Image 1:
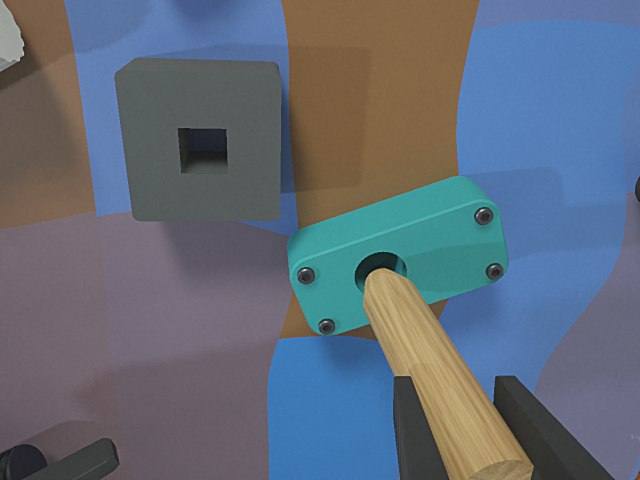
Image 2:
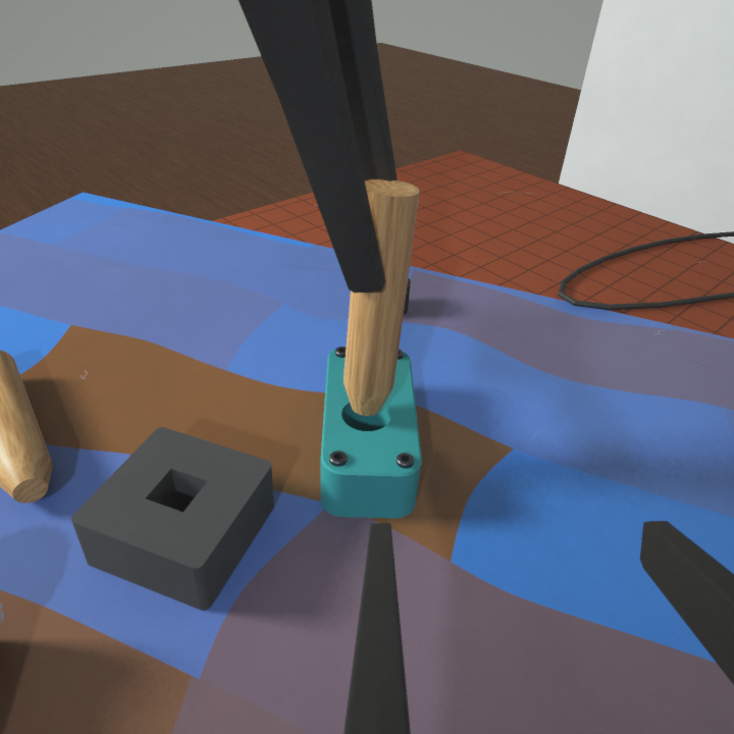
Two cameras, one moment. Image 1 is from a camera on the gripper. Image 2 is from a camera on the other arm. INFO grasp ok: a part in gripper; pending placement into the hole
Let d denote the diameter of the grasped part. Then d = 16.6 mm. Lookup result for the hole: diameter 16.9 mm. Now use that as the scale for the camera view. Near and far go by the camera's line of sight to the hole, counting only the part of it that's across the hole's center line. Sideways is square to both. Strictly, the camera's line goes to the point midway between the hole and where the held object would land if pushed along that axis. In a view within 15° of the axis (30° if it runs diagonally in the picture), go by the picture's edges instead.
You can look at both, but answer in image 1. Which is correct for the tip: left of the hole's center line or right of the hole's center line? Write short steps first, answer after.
Tip at [380, 282], hole at [380, 275]
Gap along the axis ≈ 4.0 mm
Pushed straight in, it lands at [377, 275]
Its miss has a component of 2.9 px left
Scale that way ≈ 3.19 px/mm
Offset = 2.9 / 3.19 = 0.9 mm
So: left
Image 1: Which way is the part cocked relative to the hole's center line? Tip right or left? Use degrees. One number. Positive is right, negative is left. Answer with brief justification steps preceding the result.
Tip at [380, 282]
50 mm back along its center line: [446, 399]
If it were straight, that would be at [424, 401]
The difference has a component of 20.2 px right
At about 4.47 px/mm, that's 20.2 / 4.47 = 4.5 mm
Its tail end leans asin(4.5 / 50) = 5° that way, so its tip points left
So: -5
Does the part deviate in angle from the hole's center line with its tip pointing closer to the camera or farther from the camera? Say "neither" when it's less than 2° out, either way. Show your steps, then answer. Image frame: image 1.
If it were straight, the part would be seen about 34° from end-on
It's seen about 37° from end-on
Its tail end leans 37 - 34 = 3° farther from the camera, so its tip points closer to the camera
So: closer
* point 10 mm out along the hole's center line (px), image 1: [387, 292]
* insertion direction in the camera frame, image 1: [-0.10, -0.46, 0.88]
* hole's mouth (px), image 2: [366, 414]
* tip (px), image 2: [366, 407]
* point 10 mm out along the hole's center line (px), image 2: [367, 391]
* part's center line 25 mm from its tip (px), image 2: [372, 342]
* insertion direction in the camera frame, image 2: [-0.05, 0.80, 0.60]
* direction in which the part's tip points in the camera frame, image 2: [-0.08, 0.85, 0.52]
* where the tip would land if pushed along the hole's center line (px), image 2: [365, 416]
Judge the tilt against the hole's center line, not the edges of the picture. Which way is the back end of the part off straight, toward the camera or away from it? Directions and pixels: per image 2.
Away from the camera, by 5°.
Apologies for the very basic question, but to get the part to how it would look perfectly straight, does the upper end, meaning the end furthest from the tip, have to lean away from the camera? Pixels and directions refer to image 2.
No
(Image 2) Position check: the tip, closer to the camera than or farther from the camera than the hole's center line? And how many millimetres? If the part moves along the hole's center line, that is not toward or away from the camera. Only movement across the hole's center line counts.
0.9 mm closer
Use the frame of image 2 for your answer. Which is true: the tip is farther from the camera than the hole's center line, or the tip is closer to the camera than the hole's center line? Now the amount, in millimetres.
0.9 mm closer
